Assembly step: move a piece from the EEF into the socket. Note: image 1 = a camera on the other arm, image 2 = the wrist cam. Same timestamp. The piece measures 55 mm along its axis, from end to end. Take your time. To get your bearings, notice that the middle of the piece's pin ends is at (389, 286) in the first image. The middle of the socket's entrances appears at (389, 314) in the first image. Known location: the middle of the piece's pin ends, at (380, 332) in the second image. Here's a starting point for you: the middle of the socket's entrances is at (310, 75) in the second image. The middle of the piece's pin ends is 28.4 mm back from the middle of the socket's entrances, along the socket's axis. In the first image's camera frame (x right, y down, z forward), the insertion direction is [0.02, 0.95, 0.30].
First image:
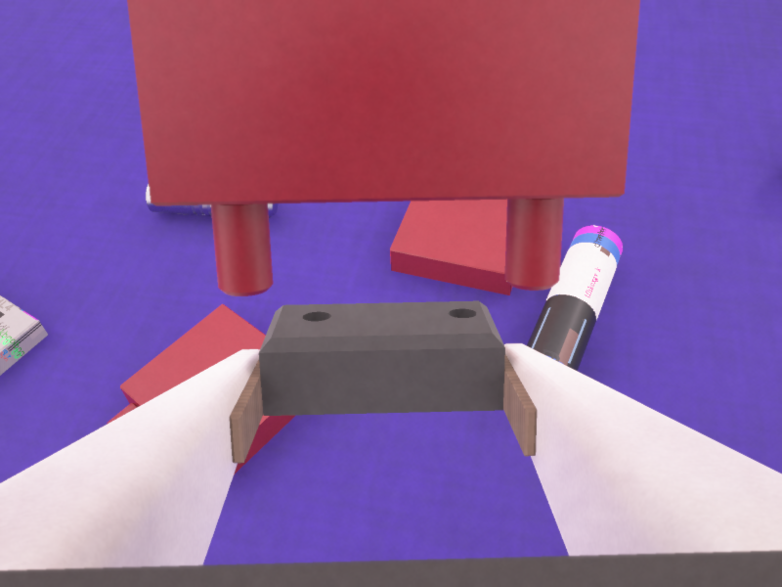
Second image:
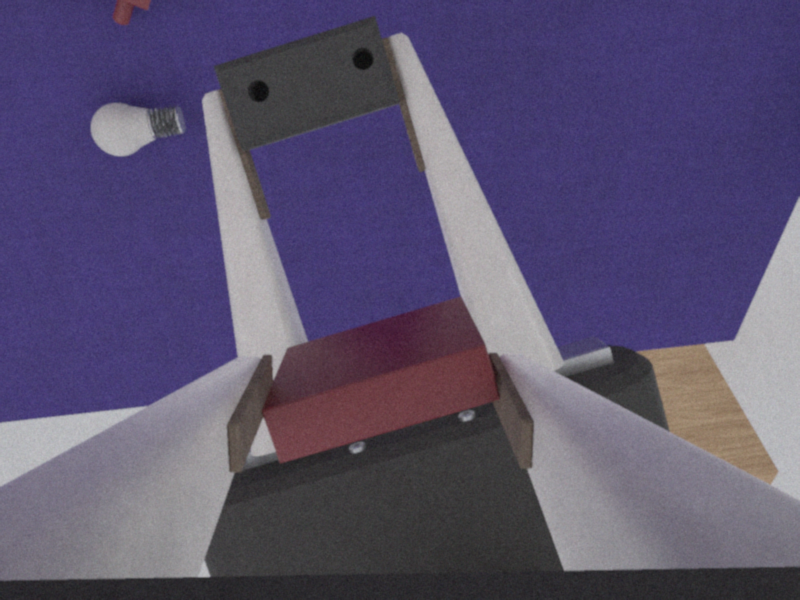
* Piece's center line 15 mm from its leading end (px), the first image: (387, 149)
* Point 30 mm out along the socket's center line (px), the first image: (387, 175)
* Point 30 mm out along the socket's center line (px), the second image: (299, 66)
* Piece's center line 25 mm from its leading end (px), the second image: (380, 360)
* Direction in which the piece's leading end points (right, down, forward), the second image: [-0.03, -0.22, 0.98]
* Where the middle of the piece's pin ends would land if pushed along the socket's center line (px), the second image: (380, 308)
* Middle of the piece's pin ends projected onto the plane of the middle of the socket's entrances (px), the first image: (393, 509)

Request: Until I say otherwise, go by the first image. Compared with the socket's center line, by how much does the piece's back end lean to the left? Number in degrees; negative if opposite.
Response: 0

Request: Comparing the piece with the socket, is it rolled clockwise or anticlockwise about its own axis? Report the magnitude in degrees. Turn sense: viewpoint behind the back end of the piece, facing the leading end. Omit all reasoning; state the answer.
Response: 0°

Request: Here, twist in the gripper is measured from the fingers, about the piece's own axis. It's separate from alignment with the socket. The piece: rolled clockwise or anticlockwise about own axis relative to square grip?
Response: Anticlockwise

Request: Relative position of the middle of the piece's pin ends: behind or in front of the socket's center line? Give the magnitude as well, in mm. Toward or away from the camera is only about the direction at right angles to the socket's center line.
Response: 71.7 mm in front

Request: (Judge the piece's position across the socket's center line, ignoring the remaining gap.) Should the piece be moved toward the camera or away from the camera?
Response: away from the camera
